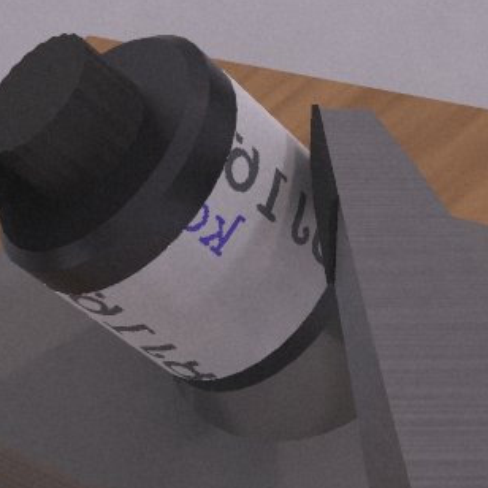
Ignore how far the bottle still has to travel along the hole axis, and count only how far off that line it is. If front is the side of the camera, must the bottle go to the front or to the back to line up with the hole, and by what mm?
To the front, 2.1 mm.

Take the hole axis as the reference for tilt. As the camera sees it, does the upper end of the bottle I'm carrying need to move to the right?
Yes

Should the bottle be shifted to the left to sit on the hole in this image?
No

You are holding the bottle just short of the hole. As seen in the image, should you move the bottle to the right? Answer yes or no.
Yes
